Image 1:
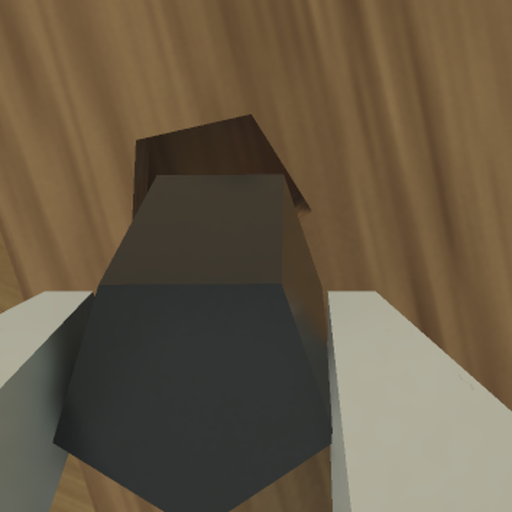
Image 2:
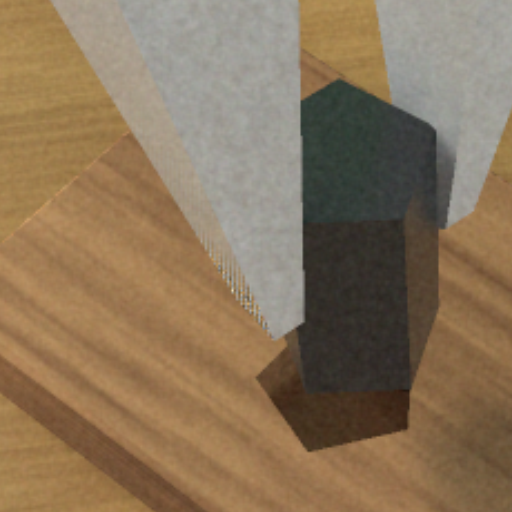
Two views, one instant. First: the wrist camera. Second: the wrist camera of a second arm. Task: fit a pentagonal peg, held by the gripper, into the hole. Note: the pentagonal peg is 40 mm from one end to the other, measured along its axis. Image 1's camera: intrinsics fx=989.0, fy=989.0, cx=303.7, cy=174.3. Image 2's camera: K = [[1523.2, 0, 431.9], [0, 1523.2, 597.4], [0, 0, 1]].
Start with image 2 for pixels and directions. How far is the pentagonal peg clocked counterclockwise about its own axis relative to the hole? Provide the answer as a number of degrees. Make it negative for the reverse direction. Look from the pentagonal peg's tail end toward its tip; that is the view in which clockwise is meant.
-13
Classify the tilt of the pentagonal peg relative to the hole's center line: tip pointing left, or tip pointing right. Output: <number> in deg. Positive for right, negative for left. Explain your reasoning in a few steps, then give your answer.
Tip at (357, 332)
30 mm back along its center line: (345, 205)
If it were straight, that would be at (351, 211)
The difference has a component of 5.6 px left
At about 7.17 px/mm, that's 5.6 / 7.17 = 0.8 mm
Its tail end leans asin(0.8 / 30) = 2° that way, so its tip points right
=> 2
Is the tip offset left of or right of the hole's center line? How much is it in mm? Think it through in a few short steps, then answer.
Tip at (357, 332), hole at (341, 382)
Gap along the axis ≈ 15.8 mm
Pushed straight in, it lands at (360, 384)
Its miss has a component of 18.6 px right
Scale that way ≈ 5.99 px/mm
Offset = 18.6 / 5.99 = 3.1 mm
=> 3.1 mm right
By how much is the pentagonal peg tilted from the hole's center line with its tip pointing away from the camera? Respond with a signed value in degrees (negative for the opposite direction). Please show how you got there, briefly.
If it were straight, the pentagonal peg would be seen about 34° from end-on
It's seen about 36° from end-on
Its tail end leans 36 - 34 = 2° farther from the camera, so its tip points closer to the camera
=> -2
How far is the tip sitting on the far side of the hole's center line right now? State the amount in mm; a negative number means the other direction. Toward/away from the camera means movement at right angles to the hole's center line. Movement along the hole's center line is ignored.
-0.7
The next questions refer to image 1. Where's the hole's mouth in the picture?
(213, 202)
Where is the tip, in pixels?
(222, 257)
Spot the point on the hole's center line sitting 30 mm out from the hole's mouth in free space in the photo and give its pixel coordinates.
(195, 283)
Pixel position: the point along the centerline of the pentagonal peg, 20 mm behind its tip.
(210, 315)
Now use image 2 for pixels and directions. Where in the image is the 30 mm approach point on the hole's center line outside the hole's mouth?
(333, 275)
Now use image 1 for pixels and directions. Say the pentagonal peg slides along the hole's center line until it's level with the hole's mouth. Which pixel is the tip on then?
(228, 218)
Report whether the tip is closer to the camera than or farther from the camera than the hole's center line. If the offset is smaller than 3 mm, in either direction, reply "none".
none
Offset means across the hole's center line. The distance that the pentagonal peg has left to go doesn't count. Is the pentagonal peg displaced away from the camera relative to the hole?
Yes
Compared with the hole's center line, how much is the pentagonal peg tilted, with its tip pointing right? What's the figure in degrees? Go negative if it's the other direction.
1
